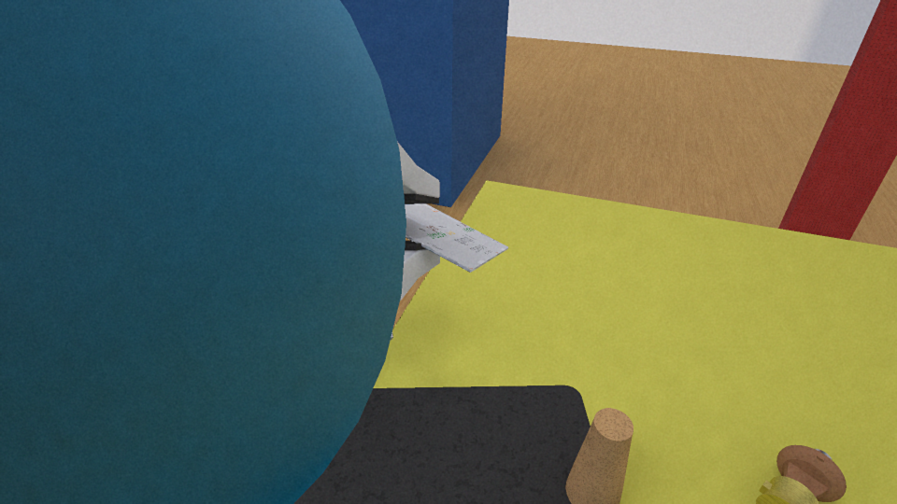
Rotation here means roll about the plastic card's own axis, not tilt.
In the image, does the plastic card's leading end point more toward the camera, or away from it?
away
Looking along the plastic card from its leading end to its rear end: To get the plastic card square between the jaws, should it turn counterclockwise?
no
